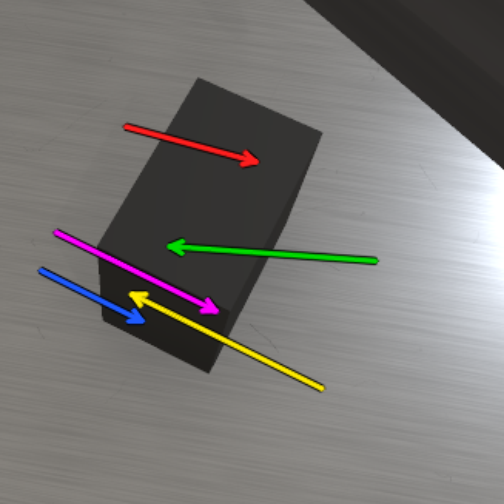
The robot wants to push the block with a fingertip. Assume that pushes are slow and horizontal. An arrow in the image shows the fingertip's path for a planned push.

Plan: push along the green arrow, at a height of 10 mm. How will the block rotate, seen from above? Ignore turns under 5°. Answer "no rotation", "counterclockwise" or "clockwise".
counterclockwise
